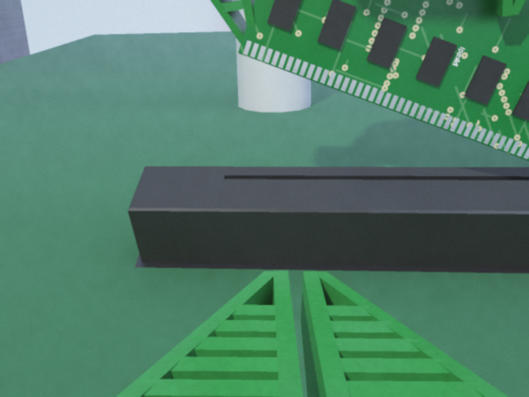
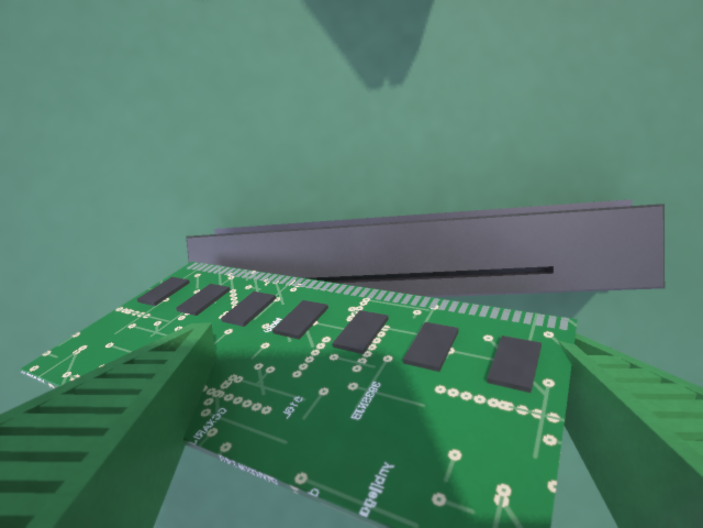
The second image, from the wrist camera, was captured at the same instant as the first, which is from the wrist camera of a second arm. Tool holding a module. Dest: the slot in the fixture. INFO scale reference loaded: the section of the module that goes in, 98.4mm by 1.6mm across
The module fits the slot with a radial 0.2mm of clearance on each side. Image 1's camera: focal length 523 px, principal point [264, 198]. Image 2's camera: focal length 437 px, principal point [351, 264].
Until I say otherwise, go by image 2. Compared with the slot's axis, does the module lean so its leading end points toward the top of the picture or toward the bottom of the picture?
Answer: up

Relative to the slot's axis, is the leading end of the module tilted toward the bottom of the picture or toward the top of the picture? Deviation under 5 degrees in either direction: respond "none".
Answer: up
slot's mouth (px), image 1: [385, 177]
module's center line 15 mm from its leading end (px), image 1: [430, 62]

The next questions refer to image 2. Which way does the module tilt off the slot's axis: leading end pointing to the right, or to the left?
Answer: right

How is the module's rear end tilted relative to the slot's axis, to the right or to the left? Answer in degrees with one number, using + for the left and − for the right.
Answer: 19
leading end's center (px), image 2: [341, 286]
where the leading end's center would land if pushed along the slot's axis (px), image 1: [397, 180]
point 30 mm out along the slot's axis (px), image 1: [398, 89]

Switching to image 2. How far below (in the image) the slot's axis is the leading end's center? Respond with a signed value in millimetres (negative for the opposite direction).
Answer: -1
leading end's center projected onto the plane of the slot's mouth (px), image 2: [356, 274]

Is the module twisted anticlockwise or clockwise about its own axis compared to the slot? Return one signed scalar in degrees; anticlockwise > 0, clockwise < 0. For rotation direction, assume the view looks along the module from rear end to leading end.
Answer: -4
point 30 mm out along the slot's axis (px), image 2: [350, 296]
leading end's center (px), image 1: [407, 115]
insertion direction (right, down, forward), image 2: [0.17, -0.10, 0.98]
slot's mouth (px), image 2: [368, 278]
